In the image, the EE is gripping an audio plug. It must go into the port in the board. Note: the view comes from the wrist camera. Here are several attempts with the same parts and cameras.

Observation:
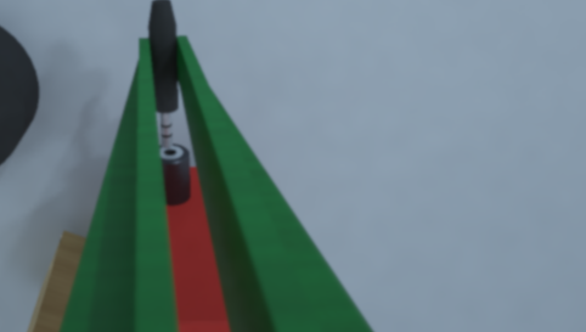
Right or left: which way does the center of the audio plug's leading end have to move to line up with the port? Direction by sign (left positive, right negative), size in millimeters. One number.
-1
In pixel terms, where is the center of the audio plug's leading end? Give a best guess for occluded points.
(167, 146)

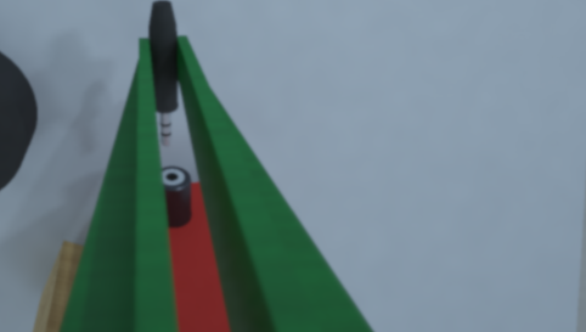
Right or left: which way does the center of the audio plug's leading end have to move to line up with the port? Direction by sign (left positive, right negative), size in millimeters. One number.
-1
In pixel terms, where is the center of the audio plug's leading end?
(166, 144)

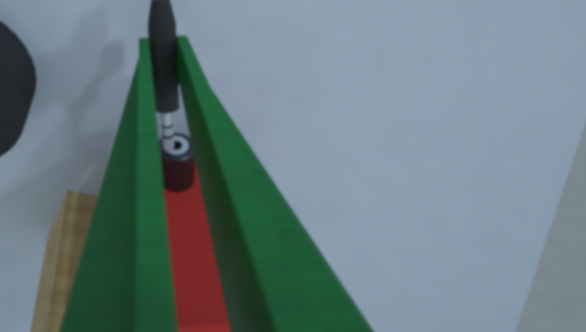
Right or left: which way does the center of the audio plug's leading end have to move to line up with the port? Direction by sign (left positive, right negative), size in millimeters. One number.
-2
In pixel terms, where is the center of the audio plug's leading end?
(168, 148)

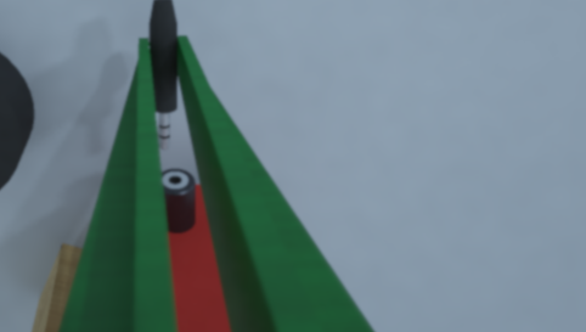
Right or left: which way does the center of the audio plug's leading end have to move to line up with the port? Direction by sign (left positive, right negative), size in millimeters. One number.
-3
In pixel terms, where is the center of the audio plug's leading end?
(164, 147)

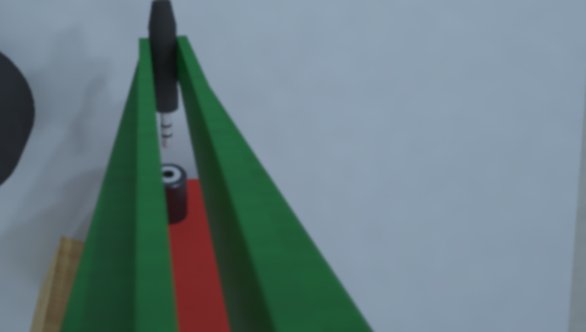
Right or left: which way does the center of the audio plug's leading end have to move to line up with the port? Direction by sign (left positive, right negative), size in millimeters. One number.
0
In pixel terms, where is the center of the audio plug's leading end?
(167, 146)

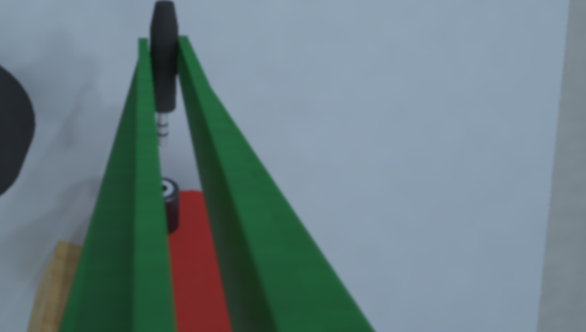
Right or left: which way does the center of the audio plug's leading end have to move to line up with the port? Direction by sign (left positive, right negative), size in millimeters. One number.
1
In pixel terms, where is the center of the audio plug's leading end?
(162, 144)

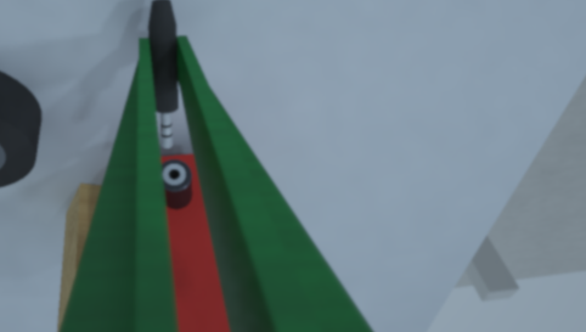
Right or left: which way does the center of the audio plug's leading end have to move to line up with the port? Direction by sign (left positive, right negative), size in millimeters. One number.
-1
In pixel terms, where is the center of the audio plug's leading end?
(167, 146)
